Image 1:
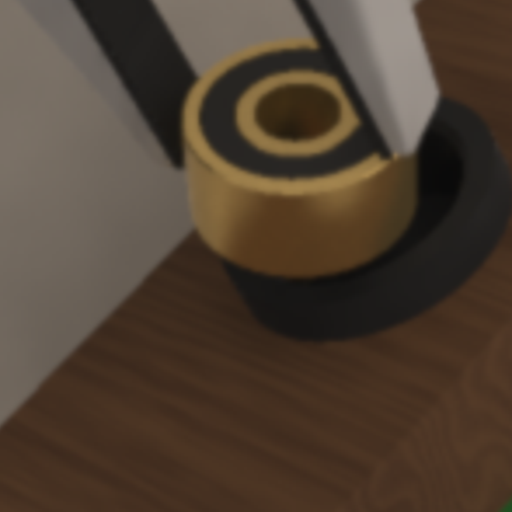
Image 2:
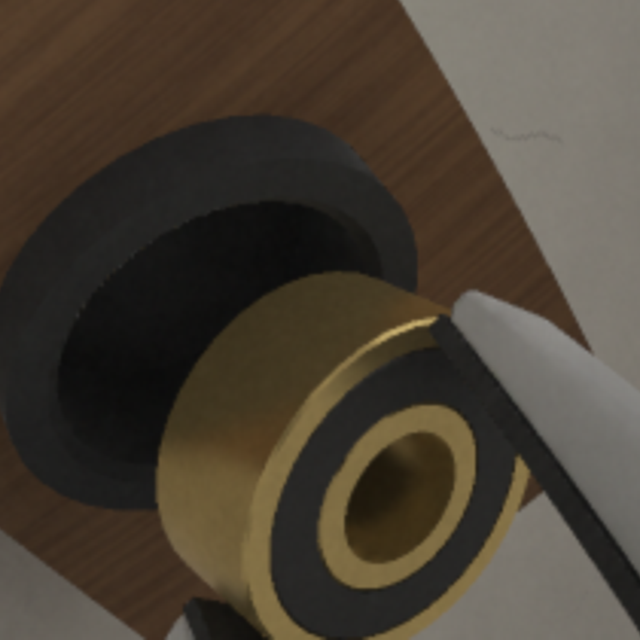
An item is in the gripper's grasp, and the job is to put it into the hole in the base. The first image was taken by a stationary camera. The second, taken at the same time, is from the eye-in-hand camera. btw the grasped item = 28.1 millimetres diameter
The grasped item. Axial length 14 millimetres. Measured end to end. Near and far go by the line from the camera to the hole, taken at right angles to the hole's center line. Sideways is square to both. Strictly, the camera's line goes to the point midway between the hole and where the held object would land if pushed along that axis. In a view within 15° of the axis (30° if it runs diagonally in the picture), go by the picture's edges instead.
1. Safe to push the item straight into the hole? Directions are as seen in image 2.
Not yet. Tilt the item's tail end 16 degrees to the left and 15 degrees away from the viewer, pivoting on its leading end. Move the item 2.4 mm to the left and 6.8 mm toward the viewer. Then push it straight in.

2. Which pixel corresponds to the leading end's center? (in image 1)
[302, 195]

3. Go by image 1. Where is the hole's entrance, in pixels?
[354, 196]

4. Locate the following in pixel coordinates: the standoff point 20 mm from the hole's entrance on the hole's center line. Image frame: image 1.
[289, 81]

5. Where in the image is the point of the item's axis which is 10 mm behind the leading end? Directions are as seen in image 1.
[299, 135]

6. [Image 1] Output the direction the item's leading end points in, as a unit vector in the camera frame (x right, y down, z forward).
[0.09, 0.73, 0.67]

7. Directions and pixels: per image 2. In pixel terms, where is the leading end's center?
[304, 436]

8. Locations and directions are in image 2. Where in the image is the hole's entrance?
[221, 351]

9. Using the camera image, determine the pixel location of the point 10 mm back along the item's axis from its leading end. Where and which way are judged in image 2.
[372, 480]

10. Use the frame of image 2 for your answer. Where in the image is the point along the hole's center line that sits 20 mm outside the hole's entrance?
[317, 522]

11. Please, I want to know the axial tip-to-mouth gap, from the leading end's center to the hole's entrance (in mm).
7.3 mm

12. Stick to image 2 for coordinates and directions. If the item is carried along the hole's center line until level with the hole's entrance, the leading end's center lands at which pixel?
[270, 379]

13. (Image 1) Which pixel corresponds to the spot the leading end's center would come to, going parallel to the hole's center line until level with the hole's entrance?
[326, 237]

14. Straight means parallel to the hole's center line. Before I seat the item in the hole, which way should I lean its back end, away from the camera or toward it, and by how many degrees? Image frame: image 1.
Away from the camera, by 11 degrees.
